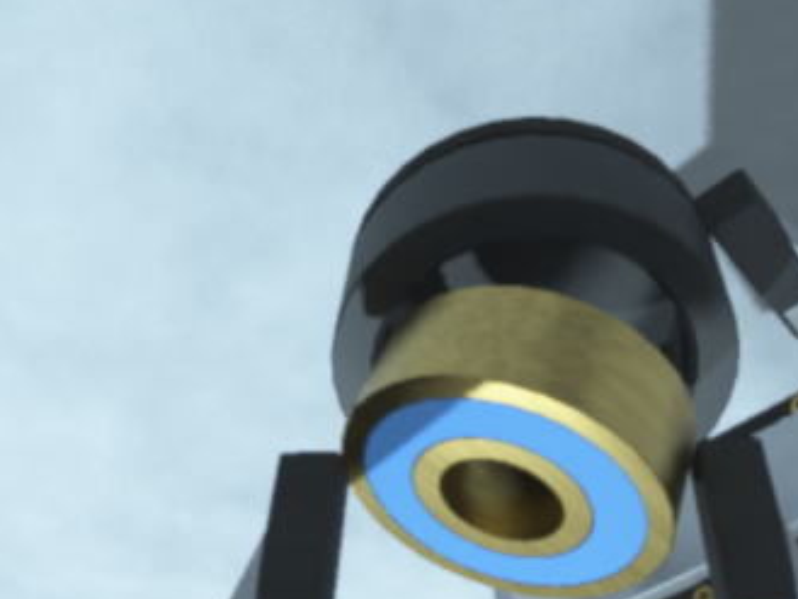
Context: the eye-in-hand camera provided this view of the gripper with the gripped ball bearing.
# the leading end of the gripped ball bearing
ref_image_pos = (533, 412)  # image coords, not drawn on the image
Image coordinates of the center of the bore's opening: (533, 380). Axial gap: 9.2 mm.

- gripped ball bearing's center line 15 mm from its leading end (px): (501, 500)
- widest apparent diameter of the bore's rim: 310 px
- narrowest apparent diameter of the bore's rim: 243 px
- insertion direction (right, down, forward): [0.03, -0.69, 0.73]
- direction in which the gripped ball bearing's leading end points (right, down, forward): [0.30, -0.75, 0.59]
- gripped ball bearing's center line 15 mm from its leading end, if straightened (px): (536, 493)
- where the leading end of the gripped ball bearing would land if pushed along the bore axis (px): (531, 369)
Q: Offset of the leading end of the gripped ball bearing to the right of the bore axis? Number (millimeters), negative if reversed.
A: -0.2
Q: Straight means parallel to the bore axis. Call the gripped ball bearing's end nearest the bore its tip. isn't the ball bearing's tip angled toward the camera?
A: yes
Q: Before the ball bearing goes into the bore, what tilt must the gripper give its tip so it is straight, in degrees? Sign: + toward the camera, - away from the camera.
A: -7°
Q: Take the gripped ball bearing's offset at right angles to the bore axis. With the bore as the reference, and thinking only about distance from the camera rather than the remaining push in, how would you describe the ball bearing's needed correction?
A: Further from the camera
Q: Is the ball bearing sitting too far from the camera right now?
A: No
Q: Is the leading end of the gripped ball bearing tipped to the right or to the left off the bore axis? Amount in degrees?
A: right, 17°
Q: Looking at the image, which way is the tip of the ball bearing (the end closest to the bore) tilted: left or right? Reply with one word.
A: right
